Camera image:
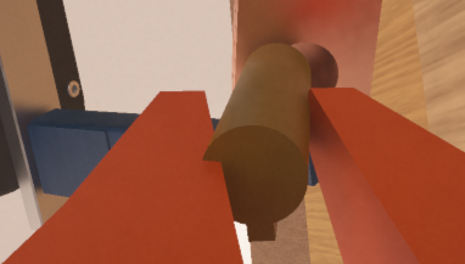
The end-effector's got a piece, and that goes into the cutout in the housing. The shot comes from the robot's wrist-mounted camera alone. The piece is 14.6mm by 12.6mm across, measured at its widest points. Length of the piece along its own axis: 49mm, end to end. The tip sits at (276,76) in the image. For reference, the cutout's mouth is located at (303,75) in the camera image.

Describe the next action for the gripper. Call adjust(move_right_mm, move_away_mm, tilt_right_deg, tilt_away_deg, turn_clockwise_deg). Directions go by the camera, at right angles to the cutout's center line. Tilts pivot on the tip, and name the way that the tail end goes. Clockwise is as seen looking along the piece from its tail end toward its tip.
adjust(4.9, 1.6, 5, 9, 10)
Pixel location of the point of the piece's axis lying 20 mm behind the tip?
(269,106)
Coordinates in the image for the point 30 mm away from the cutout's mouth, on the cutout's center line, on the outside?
(324,149)
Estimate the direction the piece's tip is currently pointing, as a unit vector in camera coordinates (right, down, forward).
[0.14, -0.29, 0.95]
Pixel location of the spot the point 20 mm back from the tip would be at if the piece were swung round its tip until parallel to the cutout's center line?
(285,122)
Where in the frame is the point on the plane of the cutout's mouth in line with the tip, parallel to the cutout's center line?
(276,73)
